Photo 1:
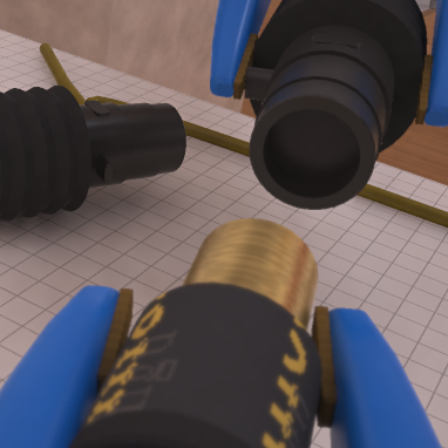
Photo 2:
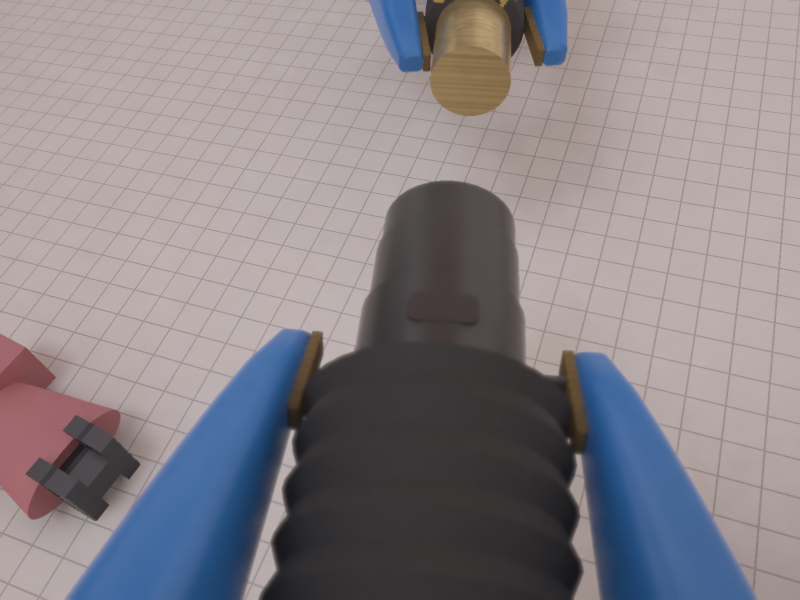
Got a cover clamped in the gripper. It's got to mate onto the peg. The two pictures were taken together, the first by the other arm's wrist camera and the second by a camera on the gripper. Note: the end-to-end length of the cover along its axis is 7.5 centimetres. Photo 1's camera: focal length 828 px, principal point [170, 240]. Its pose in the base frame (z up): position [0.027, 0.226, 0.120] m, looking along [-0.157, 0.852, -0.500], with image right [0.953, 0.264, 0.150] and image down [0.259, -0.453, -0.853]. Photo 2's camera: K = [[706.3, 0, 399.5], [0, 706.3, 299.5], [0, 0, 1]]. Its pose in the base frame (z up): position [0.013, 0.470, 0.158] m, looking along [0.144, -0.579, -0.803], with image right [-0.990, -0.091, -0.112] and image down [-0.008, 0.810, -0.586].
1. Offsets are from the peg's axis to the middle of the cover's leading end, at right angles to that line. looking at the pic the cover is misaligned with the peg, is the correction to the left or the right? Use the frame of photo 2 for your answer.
to the right
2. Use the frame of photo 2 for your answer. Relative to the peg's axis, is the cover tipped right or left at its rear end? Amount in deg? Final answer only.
0°
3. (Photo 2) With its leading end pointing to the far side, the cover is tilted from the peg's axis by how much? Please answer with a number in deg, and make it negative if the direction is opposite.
0
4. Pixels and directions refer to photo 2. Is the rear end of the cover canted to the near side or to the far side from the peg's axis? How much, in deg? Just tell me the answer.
0°
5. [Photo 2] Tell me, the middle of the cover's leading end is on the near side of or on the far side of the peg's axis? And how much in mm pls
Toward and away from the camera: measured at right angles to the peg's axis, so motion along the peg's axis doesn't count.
1.0 mm to the far side
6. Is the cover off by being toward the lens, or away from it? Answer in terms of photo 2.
Away from the lens, 1.0 mm.
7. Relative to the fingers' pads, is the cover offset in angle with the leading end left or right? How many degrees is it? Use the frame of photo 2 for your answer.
0°
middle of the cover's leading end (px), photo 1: [310, 154]
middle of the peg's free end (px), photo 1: [256, 272]
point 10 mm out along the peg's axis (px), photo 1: [267, 239]
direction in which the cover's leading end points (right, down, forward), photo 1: [-0.27, 0.50, -0.83]
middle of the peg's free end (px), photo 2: [470, 82]
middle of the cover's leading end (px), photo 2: [449, 228]
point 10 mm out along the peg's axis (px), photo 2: [468, 109]
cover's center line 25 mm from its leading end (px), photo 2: [441, 334]
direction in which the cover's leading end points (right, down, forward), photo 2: [0.10, -0.78, 0.62]
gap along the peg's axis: 46.1 mm
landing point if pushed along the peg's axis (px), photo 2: [459, 85]
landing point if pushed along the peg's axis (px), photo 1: [270, 280]
